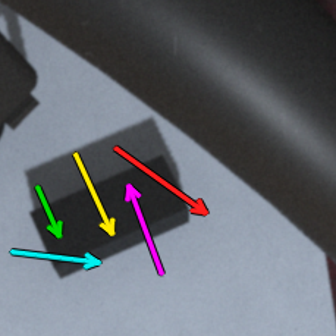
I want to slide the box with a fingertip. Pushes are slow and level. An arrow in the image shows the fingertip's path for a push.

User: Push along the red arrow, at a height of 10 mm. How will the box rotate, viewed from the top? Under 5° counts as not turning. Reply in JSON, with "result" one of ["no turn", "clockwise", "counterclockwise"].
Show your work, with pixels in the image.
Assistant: The push goes from (116, 148) to (205, 212).
In the image, it goes mostly right.
The center of mass is at (111, 217).
The push's line passes above the center of mass.
Pushing right, above the center of mass, turns it clockwise.
Answer: {"result": "clockwise"}
